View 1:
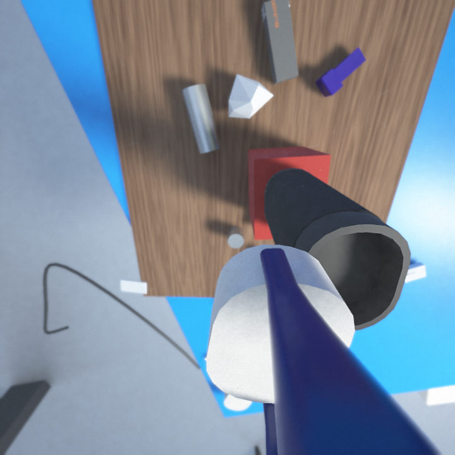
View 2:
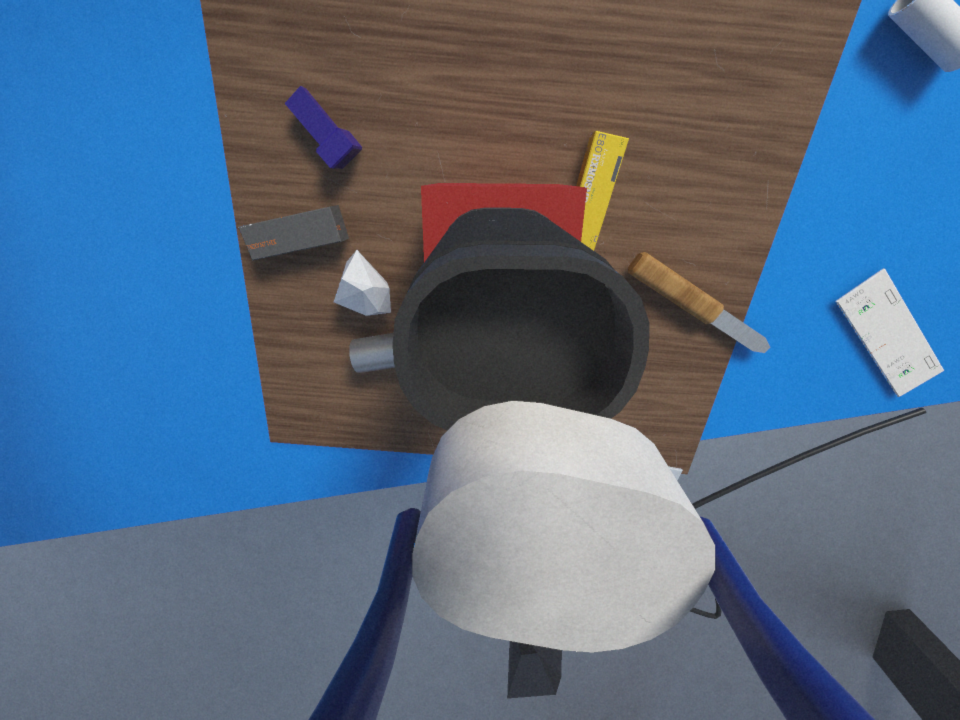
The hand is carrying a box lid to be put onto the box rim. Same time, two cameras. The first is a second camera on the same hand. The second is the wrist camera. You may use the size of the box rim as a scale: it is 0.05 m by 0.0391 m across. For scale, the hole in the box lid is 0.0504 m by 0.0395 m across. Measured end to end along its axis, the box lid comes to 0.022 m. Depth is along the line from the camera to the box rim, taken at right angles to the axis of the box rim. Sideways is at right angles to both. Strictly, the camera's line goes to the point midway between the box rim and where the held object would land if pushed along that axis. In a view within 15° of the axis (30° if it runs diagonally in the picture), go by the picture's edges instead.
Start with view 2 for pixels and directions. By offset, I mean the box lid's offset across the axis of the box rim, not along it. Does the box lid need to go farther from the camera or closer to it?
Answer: Closer to the camera, by 33 mm.
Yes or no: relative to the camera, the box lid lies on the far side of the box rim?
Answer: Yes
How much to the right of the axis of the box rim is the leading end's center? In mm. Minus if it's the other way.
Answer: 0
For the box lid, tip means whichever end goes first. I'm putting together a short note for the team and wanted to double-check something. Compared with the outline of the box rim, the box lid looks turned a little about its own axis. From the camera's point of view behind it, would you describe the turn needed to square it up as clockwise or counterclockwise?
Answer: Counterclockwise
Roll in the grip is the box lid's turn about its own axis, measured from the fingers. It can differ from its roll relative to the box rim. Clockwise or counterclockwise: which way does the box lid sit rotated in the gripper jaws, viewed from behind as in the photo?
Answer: Clockwise
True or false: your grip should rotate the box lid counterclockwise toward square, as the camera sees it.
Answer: True
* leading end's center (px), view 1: (267, 303)
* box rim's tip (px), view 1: (351, 284)
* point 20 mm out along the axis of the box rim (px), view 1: (382, 325)
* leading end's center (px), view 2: (545, 487)
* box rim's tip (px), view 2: (519, 356)
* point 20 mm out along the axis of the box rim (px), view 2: (529, 410)
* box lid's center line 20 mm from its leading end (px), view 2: (559, 564)
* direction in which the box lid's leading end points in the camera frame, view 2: [0.02, -0.41, 0.91]
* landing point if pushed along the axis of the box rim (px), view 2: (544, 485)
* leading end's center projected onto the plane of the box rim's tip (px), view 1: (266, 302)
